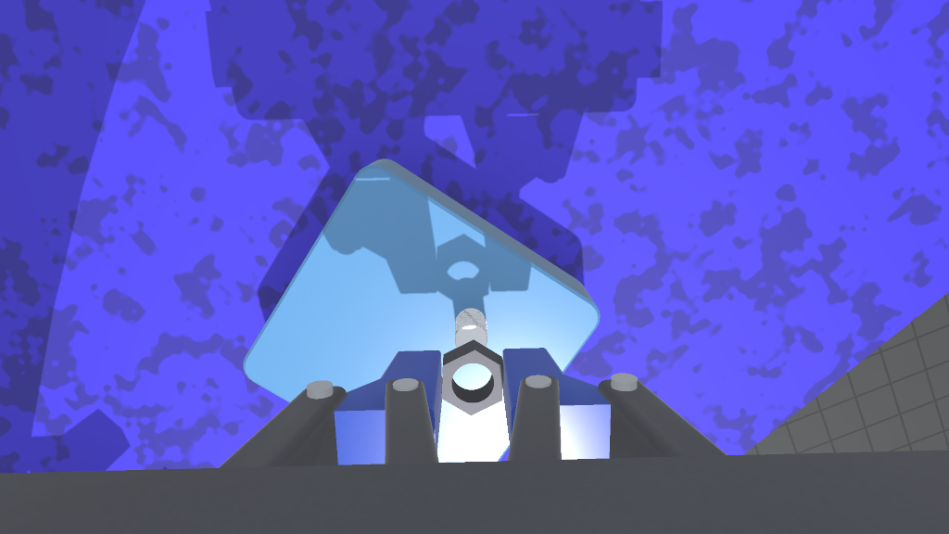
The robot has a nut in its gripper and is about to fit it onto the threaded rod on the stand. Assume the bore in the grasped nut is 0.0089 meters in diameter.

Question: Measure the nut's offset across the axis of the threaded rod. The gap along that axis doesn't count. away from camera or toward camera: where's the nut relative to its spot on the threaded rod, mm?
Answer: away from camera, 3.2 mm
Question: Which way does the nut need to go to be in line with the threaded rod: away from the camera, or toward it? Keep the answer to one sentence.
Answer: It needs to go toward the camera.
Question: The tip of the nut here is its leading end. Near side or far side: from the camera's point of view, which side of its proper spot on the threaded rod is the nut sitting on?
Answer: Far side
